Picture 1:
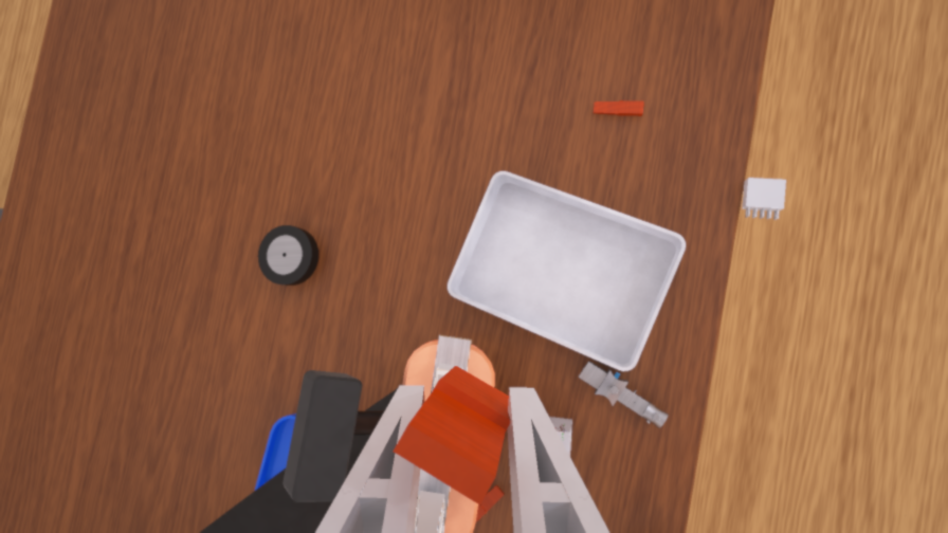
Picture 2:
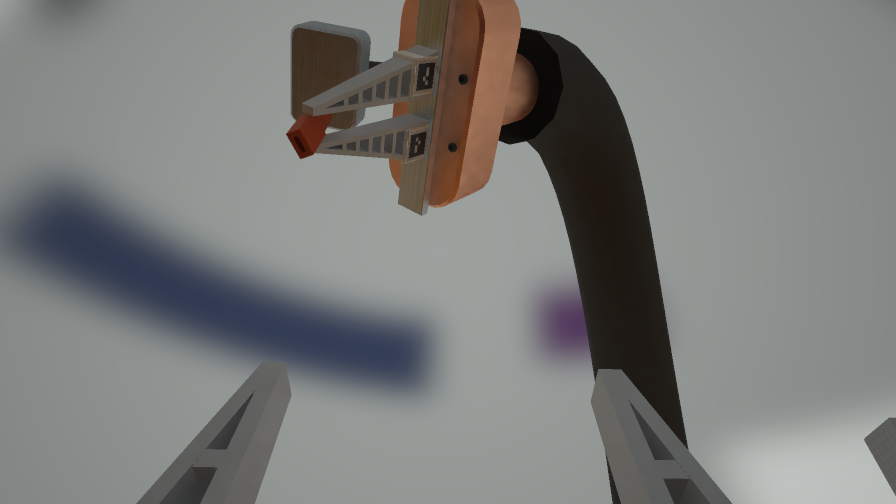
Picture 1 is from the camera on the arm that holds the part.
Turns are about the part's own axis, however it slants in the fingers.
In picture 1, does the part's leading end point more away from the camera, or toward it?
away
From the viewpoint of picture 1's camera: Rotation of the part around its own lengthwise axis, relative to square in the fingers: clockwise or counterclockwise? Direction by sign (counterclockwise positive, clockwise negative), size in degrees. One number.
-28
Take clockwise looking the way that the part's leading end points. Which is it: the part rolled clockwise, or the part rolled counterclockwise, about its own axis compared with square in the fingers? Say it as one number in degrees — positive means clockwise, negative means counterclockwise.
28
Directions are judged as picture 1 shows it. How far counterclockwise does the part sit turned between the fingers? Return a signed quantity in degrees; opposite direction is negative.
-28
